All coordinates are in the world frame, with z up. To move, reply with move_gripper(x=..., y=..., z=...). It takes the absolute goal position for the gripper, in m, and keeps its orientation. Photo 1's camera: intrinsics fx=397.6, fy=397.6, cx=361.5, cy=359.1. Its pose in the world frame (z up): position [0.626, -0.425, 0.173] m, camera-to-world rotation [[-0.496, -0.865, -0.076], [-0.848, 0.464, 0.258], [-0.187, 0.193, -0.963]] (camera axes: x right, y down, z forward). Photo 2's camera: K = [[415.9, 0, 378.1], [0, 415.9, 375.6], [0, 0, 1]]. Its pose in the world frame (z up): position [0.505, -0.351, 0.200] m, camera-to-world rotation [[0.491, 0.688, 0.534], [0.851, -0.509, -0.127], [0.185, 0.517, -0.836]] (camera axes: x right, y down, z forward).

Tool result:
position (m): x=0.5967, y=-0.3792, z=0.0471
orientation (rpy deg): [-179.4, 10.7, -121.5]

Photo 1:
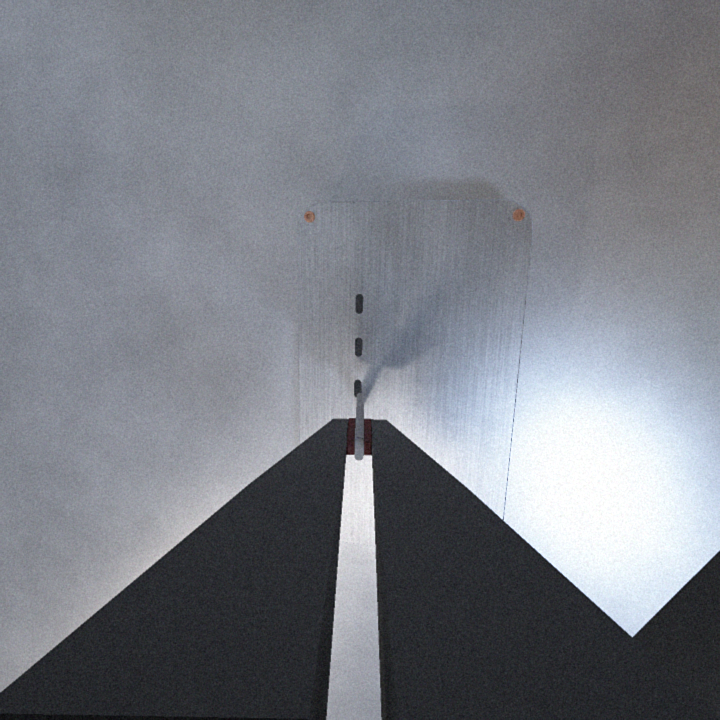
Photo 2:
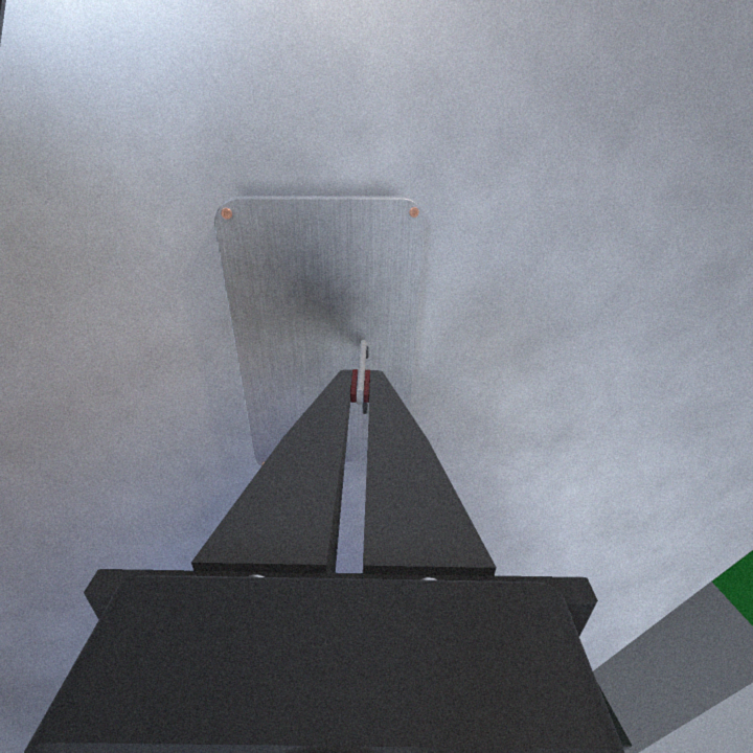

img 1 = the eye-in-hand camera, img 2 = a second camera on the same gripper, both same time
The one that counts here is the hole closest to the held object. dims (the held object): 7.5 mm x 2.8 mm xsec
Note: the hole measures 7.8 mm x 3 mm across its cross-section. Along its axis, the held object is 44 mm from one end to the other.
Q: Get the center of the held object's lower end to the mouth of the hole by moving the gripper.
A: move_gripper(x=0.6014, y=-0.3803, z=0.0445)
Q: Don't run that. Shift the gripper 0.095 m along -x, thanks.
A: move_gripper(x=0.5017, y=-0.3792, z=0.0471)
